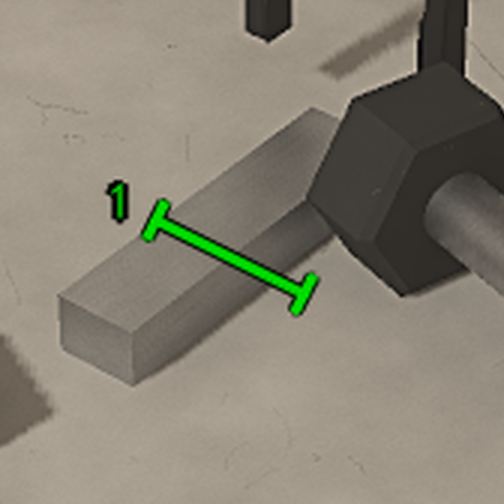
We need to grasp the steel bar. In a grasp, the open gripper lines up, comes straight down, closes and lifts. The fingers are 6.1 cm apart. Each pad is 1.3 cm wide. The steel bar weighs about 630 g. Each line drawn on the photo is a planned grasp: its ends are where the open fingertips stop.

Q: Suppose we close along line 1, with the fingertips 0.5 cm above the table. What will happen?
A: It's held firmly, and lifts cleanly.
